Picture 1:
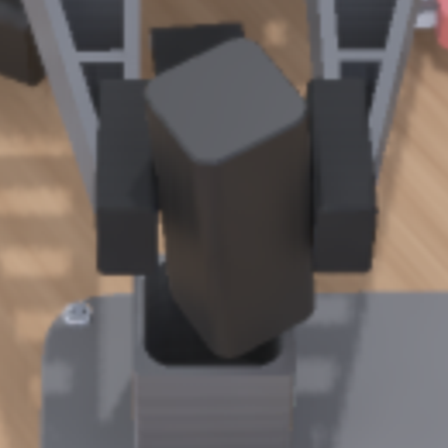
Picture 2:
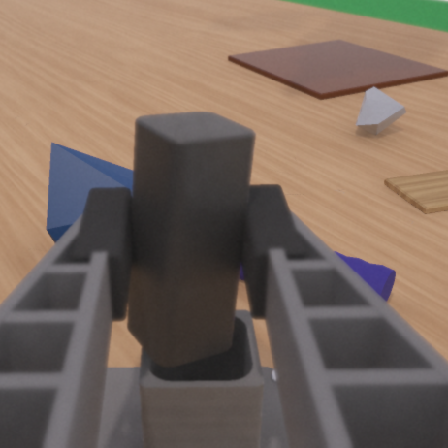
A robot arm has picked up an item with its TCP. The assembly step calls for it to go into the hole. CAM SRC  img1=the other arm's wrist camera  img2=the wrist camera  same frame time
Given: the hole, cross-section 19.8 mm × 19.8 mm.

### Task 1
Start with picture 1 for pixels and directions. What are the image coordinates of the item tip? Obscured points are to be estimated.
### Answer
[242, 298]
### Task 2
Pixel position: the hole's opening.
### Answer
[213, 312]
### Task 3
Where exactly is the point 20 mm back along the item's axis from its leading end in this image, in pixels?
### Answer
[234, 210]
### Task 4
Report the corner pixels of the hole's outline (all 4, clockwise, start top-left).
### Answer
[142, 260], [280, 259], [286, 367], [143, 368]
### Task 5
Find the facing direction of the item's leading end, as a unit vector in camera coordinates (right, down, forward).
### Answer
[0.07, 0.53, 0.84]
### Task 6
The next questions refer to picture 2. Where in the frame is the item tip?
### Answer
[178, 336]
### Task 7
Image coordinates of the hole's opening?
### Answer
[199, 345]
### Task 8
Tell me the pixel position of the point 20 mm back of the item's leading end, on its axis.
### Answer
[185, 244]
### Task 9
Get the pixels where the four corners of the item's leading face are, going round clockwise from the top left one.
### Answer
[124, 325], [192, 308], [234, 349], [161, 370]
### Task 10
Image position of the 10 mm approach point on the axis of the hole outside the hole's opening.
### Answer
[199, 303]
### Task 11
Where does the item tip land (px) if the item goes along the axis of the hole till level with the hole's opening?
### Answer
[178, 346]
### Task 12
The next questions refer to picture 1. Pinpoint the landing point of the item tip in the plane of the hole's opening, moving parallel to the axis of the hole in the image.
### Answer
[241, 310]
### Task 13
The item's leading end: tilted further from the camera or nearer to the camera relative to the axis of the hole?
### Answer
further
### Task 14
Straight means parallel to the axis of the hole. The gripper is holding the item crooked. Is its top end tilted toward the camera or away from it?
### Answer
toward
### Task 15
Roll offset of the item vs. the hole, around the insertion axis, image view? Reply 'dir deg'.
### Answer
ccw 29
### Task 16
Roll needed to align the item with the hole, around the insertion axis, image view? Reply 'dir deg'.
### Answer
cw 29
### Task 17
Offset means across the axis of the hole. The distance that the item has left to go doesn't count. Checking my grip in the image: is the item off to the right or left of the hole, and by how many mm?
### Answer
Right, 4.0 mm
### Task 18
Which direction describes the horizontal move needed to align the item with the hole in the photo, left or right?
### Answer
Left
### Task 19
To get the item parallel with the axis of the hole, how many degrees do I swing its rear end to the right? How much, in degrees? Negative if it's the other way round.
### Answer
4
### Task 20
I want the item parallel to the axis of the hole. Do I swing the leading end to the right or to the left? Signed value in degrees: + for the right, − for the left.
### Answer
-4
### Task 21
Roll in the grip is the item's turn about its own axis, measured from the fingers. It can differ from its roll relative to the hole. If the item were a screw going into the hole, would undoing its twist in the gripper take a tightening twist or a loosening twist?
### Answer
It would take a tightening twist of 29 degrees.
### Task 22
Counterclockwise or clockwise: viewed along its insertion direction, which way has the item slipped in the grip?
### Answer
It has slipped counterclockwise in the grip.
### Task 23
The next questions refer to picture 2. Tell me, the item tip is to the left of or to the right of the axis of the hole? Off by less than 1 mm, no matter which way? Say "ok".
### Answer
left
